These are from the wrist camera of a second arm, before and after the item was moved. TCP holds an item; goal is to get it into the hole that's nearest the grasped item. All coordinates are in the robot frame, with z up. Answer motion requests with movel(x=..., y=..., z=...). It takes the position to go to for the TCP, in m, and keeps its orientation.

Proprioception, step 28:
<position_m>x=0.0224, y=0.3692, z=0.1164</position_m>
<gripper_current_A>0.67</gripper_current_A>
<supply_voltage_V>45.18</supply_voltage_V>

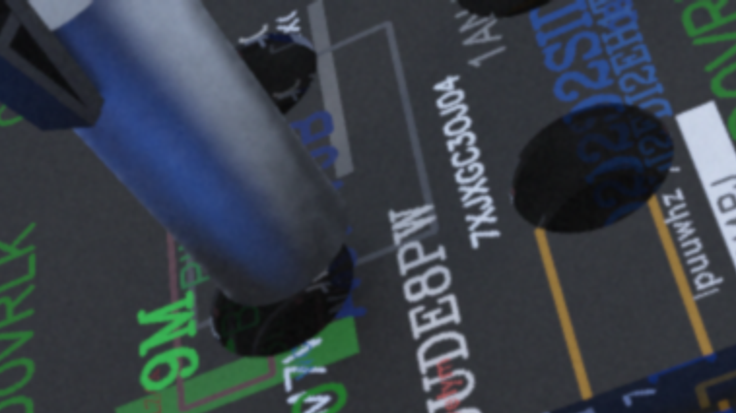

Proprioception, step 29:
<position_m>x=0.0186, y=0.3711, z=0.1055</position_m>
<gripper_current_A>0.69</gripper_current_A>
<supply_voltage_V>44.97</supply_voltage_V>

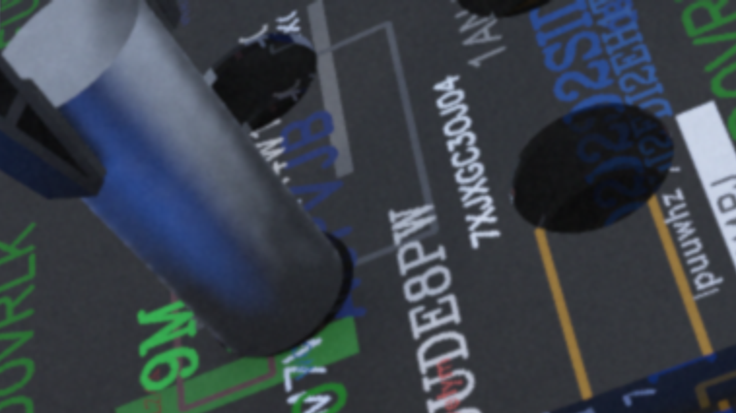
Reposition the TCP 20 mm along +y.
movel(x=0.0186, y=0.3911, z=0.1055)

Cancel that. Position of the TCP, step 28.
x=0.0224, y=0.3692, z=0.1164
